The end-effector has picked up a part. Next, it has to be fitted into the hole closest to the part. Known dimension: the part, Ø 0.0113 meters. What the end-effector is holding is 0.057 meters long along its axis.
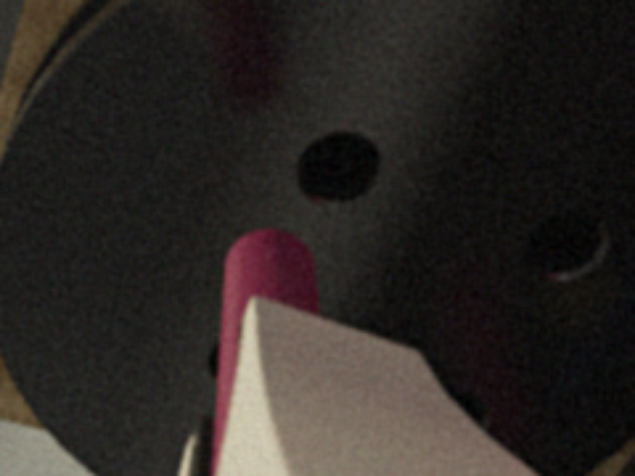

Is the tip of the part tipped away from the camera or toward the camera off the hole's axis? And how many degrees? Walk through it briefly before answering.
Tip at [270, 269]
10 mm back along its center line: [270, 307]
If it were straight, that would be at [273, 316]
The difference has a component of 9.4 px toward the camera
At about 6.79 px/mm, that's 9.4 / 6.79 = 1.4 mm
Its rear end leans asin(1.4 / 10) = 8° that way, so its tip points away from the camera
=> away, 8 degrees
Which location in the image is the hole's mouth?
[340, 171]
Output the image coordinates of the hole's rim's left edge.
[301, 177]
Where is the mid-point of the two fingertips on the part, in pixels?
[298, 395]
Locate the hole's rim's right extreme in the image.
[379, 165]
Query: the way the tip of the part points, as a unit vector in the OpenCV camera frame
[0.01, -0.47, 0.88]
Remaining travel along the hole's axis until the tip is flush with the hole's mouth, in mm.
28.0 mm
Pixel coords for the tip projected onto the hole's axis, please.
[362, 278]
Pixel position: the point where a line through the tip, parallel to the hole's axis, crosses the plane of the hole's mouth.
[261, 162]
